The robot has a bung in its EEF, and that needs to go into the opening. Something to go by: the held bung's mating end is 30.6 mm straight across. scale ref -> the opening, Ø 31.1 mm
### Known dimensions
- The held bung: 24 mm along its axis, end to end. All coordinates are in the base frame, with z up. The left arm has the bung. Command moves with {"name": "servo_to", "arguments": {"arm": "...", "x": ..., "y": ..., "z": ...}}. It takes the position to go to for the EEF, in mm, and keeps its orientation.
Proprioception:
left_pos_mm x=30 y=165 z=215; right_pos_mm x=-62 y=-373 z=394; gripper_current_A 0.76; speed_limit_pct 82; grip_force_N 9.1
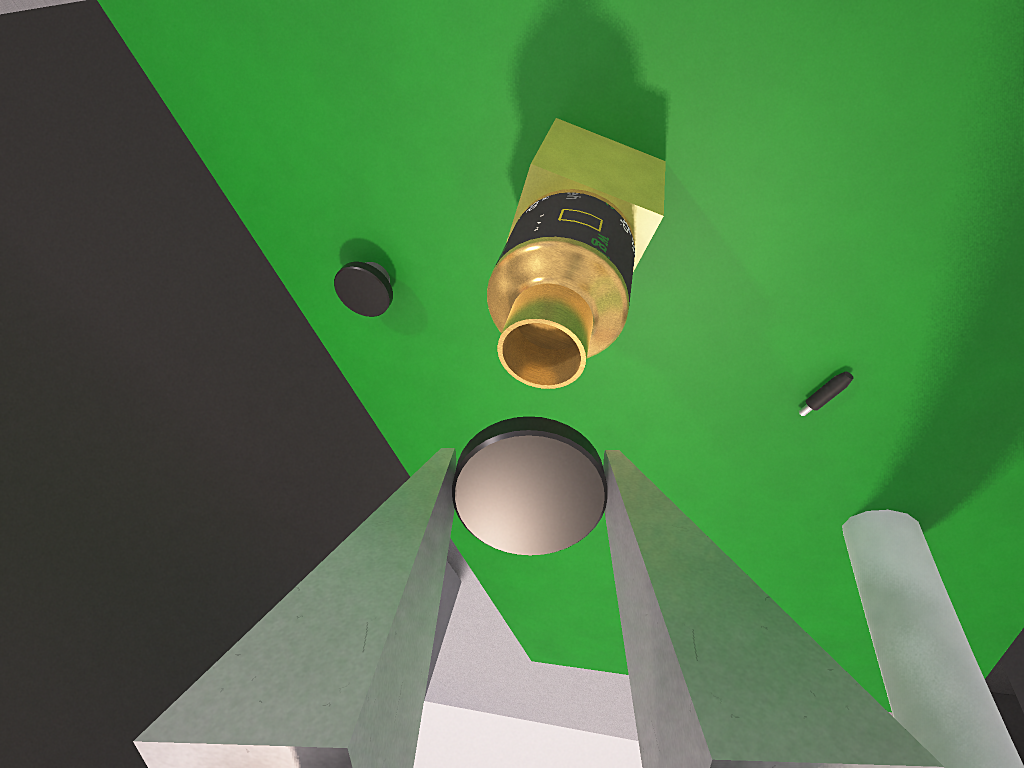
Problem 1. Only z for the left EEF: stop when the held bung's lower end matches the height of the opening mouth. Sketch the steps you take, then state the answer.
Now at x=30 y=165 z=215
Move by x=0 y=0 z=-49
x: 30 + 0 = 30
y: 165 + 0 = 165
z: 215 - 49 = 166
So: {"name": "servo_to", "arguments": {"arm": "left", "x": 30, "y": 165, "z": 166}}
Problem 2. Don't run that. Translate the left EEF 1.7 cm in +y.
{"name": "servo_to", "arguments": {"arm": "left", "x": 30, "y": 182, "z": 215}}
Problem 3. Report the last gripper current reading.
0.76 A
